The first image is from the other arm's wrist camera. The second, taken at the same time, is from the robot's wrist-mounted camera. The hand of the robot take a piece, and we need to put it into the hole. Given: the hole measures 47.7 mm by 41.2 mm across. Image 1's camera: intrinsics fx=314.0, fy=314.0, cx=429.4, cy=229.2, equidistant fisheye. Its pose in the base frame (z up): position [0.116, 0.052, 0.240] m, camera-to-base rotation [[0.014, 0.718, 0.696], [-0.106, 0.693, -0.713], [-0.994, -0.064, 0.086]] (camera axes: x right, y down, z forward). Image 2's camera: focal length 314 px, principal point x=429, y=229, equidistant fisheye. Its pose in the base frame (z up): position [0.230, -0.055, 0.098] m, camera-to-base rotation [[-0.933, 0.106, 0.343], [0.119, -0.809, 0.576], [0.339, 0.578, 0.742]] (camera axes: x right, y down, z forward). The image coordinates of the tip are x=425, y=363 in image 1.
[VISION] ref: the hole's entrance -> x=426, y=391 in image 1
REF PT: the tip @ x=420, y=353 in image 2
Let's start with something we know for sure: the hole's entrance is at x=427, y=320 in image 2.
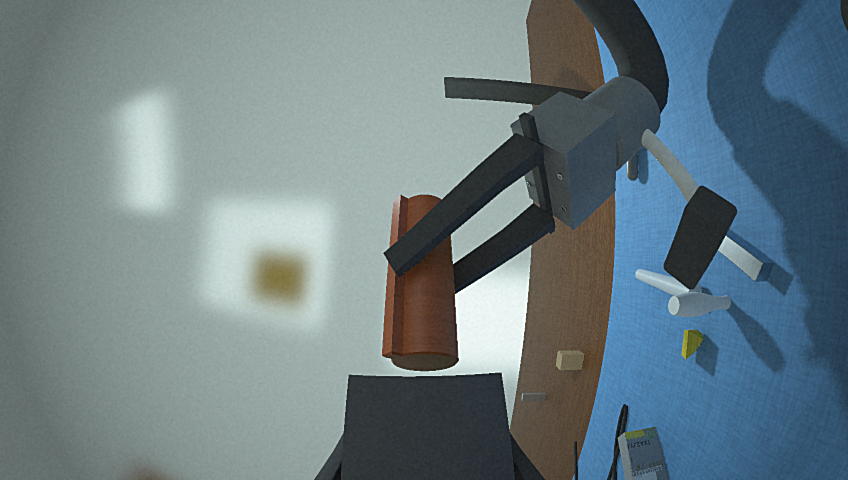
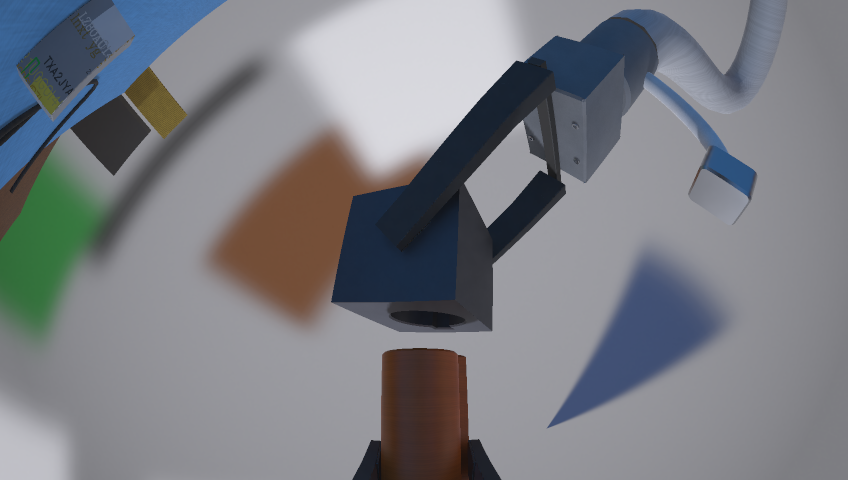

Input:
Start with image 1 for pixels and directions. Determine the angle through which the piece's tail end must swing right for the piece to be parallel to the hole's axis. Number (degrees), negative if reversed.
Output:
-1
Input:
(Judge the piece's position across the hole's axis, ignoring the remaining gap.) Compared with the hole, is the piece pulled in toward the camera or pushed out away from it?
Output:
Pushed out
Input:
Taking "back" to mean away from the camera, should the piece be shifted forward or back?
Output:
forward
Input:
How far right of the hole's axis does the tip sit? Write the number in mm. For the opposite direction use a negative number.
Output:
-0.2
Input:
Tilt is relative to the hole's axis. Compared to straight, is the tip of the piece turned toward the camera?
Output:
No
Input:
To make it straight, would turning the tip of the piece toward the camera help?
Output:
Yes
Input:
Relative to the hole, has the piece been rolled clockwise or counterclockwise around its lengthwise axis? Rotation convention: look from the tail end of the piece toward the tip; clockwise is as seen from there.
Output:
Counterclockwise
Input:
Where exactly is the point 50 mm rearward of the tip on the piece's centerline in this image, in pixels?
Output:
x=424, y=292
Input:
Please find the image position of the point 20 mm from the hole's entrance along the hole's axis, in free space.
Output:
x=425, y=360
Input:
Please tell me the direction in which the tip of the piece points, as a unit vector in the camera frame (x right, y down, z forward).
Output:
[0.01, 0.76, -0.65]
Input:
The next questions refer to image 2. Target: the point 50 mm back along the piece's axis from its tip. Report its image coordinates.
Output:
x=420, y=444
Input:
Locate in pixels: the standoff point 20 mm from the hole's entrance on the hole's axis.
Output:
x=424, y=355
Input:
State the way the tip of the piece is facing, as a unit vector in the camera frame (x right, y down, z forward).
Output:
[-0.01, -0.86, 0.52]
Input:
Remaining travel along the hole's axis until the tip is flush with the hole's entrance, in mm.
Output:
19.0 mm
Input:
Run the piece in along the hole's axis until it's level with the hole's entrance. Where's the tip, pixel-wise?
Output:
x=422, y=320
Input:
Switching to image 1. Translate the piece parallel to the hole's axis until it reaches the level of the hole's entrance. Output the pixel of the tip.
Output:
x=425, y=393
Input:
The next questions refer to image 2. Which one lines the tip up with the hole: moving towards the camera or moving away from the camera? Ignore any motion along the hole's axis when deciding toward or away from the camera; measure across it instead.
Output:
Towards
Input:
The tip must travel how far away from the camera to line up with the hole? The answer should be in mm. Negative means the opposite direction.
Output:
-1.4
